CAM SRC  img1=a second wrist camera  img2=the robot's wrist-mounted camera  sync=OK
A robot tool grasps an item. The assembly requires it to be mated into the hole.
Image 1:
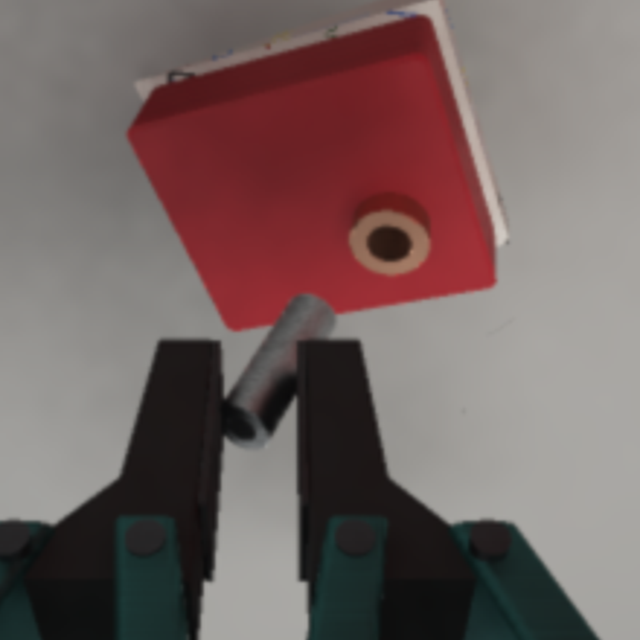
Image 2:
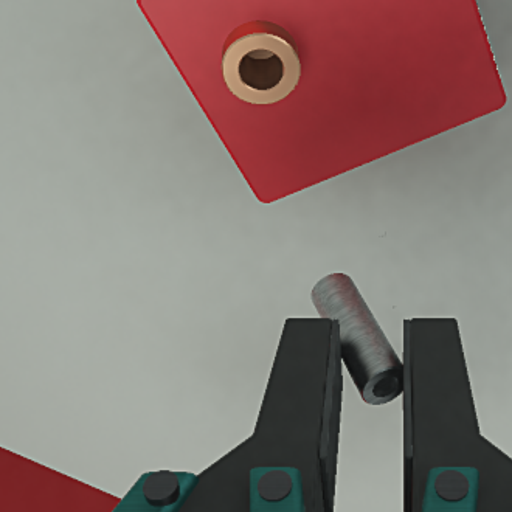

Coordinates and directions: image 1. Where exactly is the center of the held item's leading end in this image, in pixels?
(312, 314)
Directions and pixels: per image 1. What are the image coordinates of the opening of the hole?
(388, 244)
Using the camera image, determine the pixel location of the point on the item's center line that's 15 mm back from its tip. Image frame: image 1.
(273, 376)
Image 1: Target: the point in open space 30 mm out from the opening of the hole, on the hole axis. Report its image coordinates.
(377, 338)
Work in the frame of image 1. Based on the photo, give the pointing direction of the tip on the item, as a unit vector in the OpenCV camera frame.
[0.40, -0.53, 0.74]
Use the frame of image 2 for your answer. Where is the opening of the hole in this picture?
(261, 70)
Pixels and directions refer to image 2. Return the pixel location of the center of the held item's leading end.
(332, 291)
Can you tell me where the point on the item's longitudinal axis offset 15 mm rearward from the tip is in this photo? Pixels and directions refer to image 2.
(361, 342)
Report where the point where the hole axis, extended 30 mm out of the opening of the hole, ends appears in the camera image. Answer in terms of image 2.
(264, 137)
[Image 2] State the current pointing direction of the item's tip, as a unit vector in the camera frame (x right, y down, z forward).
[-0.40, -0.53, 0.74]
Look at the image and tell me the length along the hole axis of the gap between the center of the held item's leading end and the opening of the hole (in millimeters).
50 mm
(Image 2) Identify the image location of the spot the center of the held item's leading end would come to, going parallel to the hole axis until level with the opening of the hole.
(313, 154)
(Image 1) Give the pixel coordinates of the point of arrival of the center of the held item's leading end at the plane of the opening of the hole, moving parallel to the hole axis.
(346, 151)
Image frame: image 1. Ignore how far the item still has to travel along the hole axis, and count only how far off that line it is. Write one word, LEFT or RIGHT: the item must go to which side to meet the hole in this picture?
RIGHT
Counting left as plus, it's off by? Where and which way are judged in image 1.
12 mm
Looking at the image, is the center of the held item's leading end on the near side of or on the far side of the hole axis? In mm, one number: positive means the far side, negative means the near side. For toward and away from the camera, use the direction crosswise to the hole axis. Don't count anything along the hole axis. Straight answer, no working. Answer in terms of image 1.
-22
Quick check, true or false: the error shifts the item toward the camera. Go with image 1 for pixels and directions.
True
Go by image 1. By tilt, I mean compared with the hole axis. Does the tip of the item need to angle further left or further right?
Further left
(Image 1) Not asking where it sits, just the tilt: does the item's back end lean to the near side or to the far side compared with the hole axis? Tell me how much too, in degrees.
Far side, 1.2°
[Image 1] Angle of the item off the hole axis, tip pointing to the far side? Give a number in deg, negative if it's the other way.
-1.2
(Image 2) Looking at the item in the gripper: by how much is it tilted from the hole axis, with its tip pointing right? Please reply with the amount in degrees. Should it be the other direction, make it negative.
-14.6
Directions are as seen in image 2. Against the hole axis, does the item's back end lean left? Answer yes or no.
No
